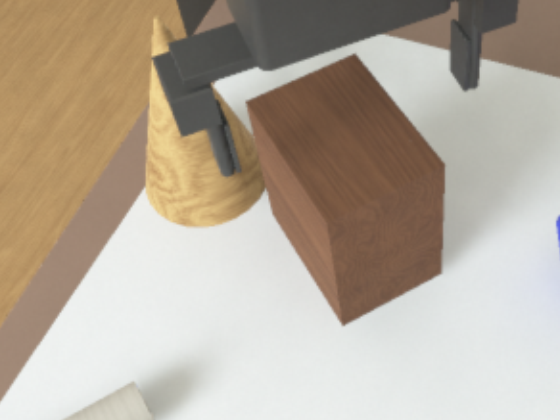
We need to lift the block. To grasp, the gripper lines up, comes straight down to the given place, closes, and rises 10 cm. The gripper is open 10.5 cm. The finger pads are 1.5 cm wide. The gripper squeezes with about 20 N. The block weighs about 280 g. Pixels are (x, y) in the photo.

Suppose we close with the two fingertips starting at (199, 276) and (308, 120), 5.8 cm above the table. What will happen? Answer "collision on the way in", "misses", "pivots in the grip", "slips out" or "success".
collision on the way in
